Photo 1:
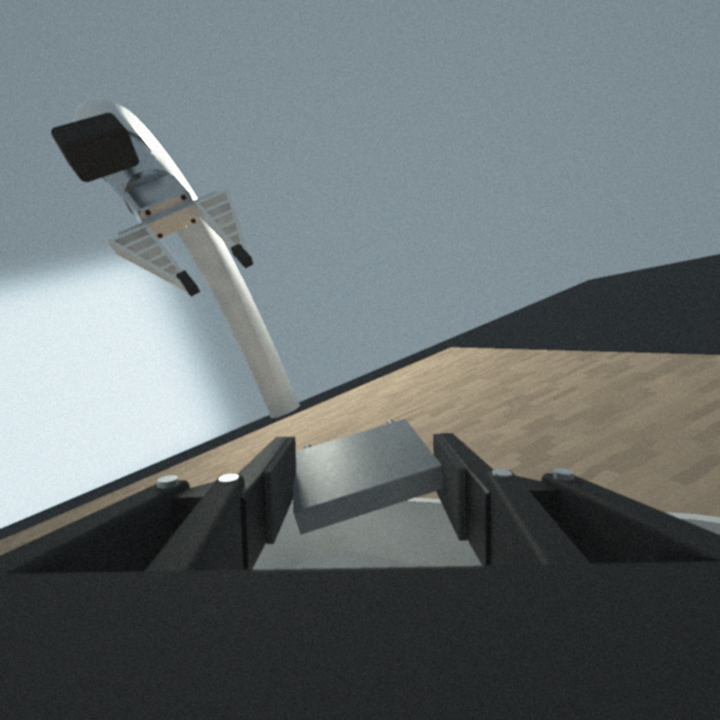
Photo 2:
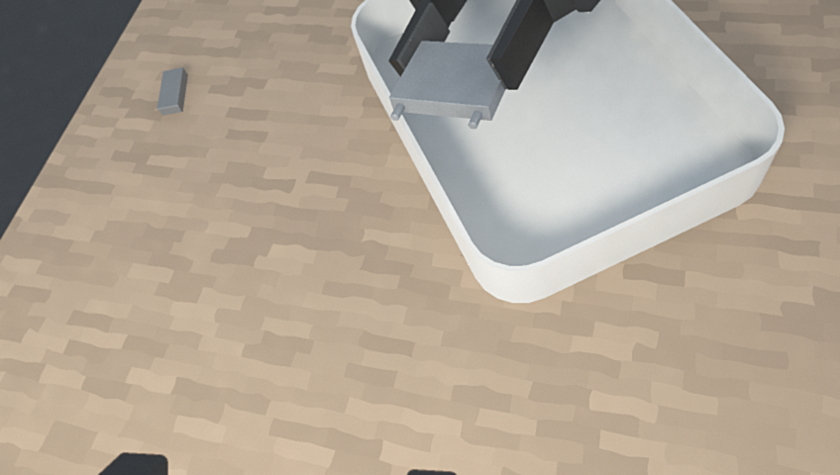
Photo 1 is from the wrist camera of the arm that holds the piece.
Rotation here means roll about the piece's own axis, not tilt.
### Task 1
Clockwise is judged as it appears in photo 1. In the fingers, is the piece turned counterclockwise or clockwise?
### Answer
counterclockwise
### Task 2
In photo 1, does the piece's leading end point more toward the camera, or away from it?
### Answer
away
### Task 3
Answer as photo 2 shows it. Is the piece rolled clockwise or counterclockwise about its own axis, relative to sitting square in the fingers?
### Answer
clockwise
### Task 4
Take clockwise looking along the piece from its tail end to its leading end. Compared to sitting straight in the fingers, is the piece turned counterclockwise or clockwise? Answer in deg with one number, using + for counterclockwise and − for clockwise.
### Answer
12.6
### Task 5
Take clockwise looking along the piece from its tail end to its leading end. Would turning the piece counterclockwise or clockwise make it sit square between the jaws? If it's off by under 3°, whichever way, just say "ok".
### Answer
clockwise
